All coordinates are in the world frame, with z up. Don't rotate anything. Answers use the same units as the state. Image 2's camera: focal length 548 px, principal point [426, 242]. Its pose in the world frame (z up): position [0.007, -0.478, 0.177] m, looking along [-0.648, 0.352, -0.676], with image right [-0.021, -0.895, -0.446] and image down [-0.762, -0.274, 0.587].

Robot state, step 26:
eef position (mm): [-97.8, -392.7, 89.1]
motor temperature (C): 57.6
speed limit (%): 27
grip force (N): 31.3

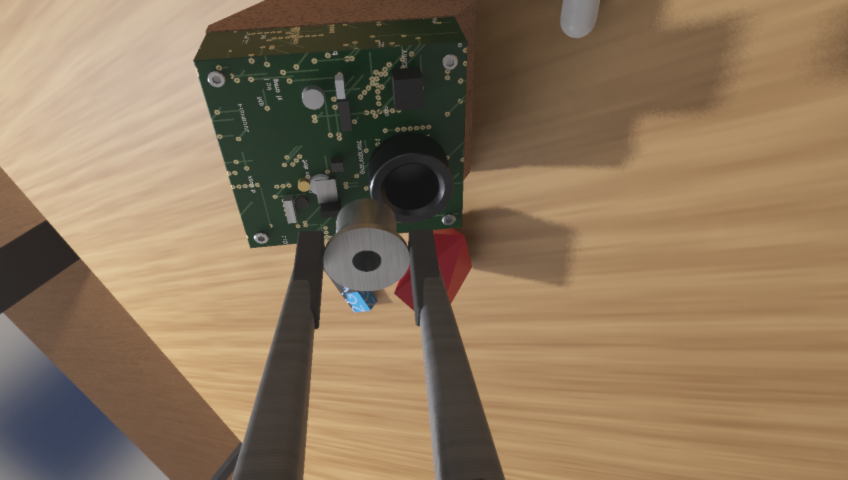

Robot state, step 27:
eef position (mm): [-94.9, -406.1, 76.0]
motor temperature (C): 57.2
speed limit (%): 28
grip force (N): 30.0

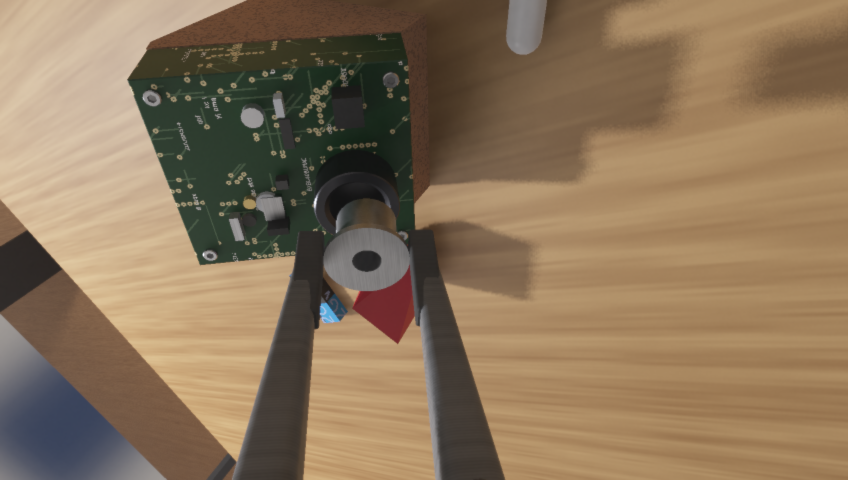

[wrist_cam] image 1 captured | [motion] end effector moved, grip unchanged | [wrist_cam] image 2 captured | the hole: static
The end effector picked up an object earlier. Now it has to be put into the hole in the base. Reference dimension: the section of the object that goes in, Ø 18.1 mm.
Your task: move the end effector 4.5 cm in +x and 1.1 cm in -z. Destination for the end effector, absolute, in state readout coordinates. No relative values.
[-49.9, -406.1, 65.0]

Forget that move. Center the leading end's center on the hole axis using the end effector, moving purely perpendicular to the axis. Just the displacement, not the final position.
[-2.5, 2.1, 1.4]

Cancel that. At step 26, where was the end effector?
[-97.8, -392.7, 89.1]
